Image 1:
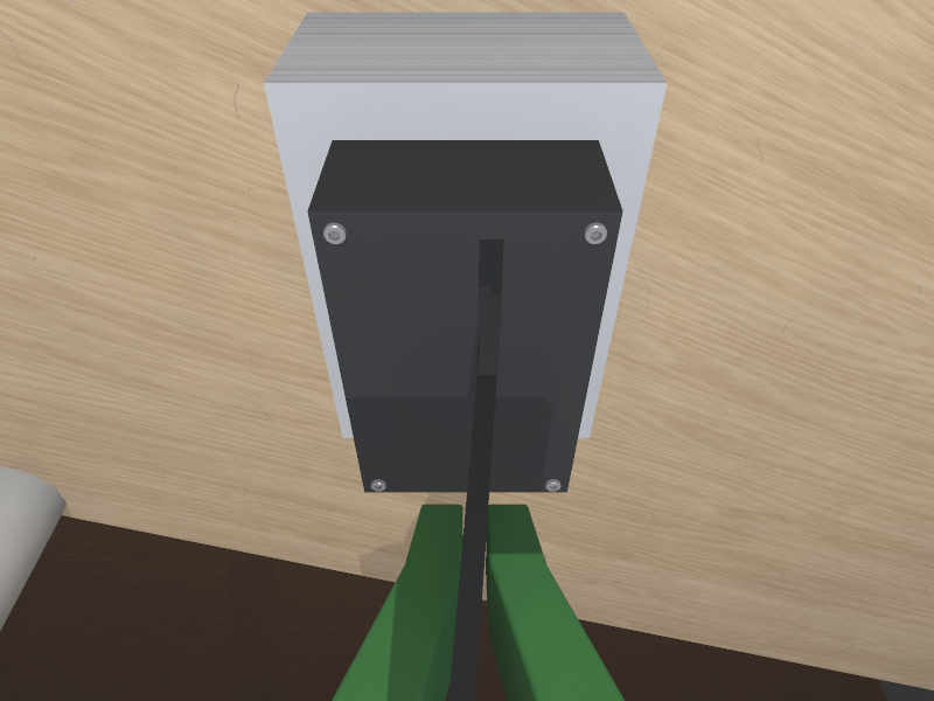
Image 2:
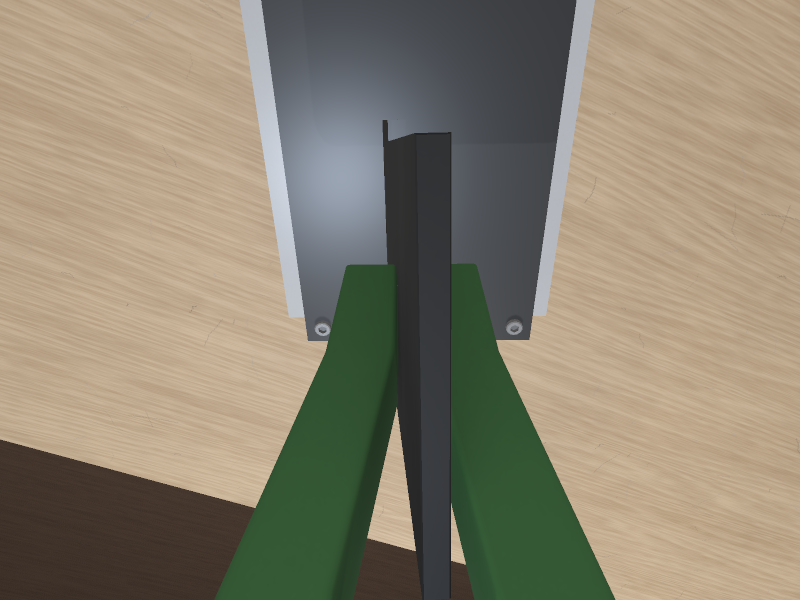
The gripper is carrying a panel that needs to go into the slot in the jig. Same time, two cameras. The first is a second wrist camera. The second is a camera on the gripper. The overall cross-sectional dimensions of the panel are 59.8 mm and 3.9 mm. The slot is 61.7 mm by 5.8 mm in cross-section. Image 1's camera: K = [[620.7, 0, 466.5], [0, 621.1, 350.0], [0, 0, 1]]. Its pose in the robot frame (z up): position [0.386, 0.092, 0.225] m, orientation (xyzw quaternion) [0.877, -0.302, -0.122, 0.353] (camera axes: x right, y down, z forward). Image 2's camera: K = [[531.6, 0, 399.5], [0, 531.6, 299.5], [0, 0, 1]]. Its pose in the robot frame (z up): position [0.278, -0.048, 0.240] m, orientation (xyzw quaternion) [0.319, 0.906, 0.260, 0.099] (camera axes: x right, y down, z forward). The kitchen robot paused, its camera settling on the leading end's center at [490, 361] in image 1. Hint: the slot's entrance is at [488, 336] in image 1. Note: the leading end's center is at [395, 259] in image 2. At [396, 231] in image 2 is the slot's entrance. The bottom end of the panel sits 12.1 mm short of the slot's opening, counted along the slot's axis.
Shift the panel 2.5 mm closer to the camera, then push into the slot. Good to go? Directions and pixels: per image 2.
Not yet. Swing the panel's back end 4° left and 17° farther from the camera, pivoting on its leading end. Then make that move, and slide it straight in.
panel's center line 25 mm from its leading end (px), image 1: [483, 456]
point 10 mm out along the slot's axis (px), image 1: [489, 363]
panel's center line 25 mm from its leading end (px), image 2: [401, 281]
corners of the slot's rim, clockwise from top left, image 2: [382, 119], [405, 119], [407, 321], [389, 321]
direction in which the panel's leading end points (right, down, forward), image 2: [-0.07, -0.27, 0.96]
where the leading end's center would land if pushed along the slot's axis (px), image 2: [396, 239]
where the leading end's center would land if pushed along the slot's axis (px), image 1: [489, 329]
